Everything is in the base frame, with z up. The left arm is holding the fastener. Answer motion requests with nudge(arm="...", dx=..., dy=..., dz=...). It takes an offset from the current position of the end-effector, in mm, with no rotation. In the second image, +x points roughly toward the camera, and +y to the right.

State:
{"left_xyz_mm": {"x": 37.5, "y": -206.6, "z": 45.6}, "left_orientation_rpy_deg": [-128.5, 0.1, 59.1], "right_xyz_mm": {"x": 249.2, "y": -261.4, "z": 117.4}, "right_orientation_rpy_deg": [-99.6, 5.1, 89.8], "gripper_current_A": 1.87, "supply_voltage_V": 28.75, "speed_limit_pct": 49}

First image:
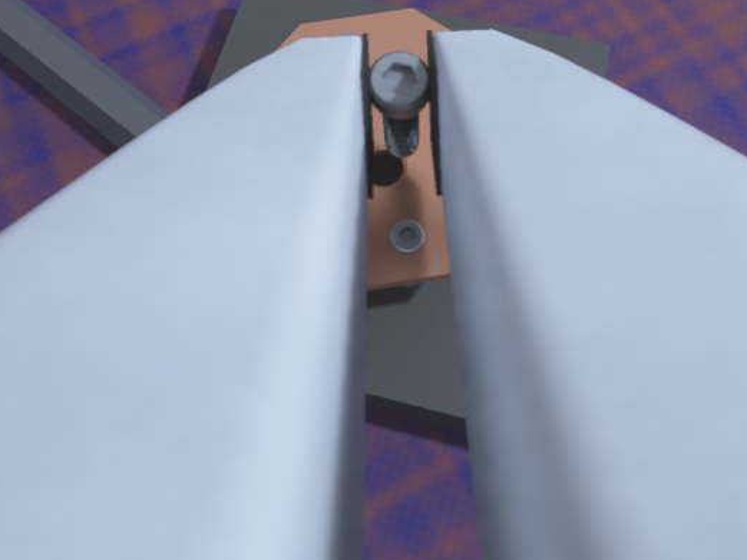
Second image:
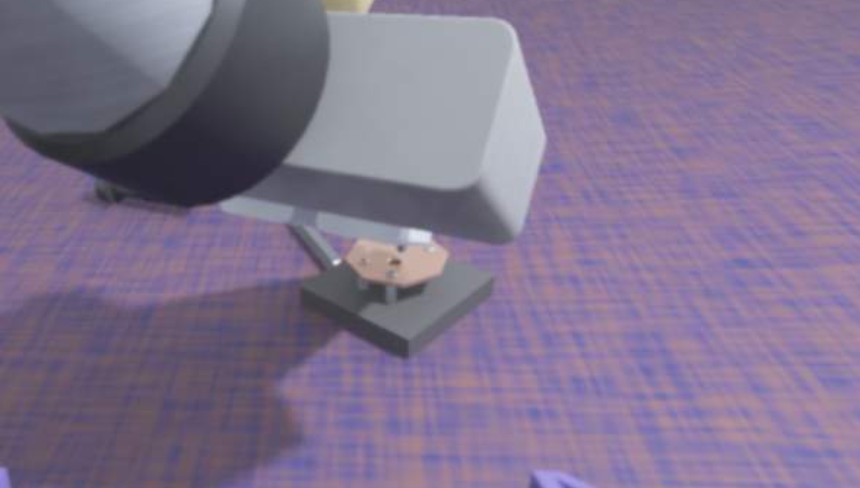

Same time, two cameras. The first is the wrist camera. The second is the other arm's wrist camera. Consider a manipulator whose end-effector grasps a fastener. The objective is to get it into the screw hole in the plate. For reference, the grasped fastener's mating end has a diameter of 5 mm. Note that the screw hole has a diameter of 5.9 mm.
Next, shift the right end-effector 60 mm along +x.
nudge(arm="right", dx=60.0, dy=0.0, dz=0.0)

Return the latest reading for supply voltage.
28.75 V
